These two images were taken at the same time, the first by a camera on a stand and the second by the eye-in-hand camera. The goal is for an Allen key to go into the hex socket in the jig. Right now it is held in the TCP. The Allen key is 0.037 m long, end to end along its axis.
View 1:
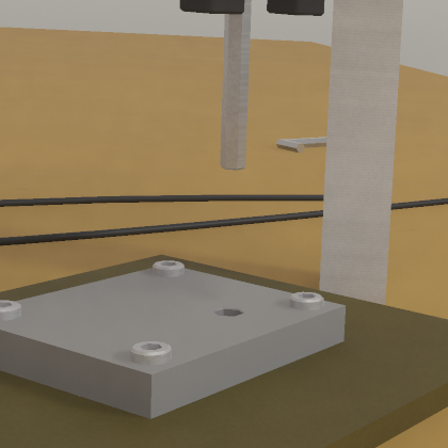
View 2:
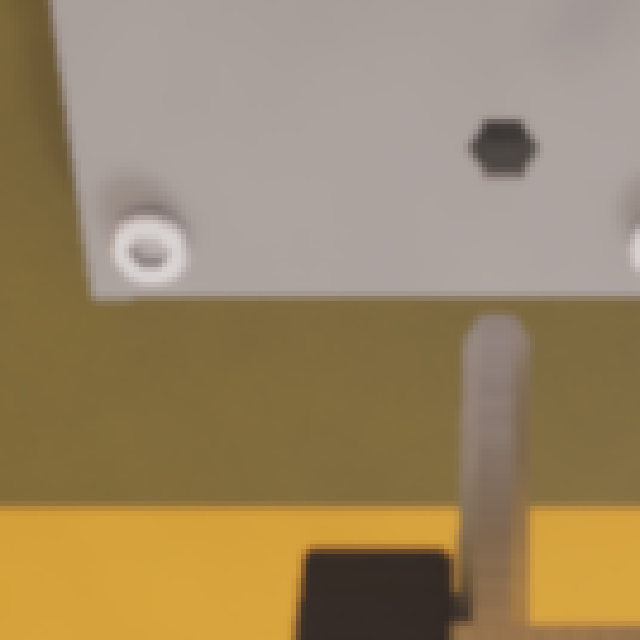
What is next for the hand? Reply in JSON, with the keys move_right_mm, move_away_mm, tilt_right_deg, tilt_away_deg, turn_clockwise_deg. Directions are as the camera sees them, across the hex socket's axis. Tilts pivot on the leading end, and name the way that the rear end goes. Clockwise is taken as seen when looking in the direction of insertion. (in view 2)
{"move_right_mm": 0.2, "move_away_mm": 0.0, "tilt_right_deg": 0, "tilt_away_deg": 0, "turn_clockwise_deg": 0}
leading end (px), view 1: [232, 168]
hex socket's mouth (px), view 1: [228, 311]
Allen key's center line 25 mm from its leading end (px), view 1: [237, 30]
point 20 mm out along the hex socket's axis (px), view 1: [232, 207]
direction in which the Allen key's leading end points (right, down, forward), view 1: [-0.06, 0.98, 0.17]
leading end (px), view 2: [498, 338]
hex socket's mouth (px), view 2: [503, 148]
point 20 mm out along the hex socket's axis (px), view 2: [502, 283]
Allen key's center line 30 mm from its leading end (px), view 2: [492, 609]
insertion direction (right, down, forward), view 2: [0.01, -0.66, 0.75]
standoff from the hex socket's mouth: 27.3 mm
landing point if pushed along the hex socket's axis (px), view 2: [500, 148]
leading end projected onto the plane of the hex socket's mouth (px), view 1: [227, 312]
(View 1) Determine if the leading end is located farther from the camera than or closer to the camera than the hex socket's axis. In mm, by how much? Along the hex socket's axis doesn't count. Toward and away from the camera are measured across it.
closer, 0.2 mm
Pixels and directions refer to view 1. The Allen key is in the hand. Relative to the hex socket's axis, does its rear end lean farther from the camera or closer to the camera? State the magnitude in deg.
closer, 0.2°
